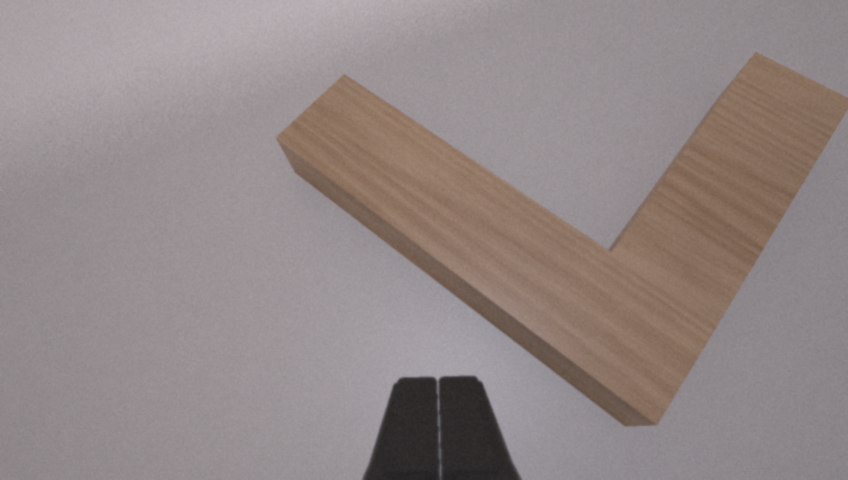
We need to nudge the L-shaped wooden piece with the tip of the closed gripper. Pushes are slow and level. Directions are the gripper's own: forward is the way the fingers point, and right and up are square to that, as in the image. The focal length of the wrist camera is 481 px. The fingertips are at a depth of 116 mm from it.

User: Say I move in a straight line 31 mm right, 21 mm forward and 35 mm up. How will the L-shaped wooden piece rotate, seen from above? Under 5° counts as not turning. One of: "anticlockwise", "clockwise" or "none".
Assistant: none

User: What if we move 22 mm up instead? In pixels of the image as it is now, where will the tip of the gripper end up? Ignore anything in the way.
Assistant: (436, 328)

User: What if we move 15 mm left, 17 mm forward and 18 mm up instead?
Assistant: (380, 321)

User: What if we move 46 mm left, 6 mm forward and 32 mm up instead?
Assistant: (244, 286)

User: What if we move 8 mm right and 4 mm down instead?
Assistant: (473, 432)
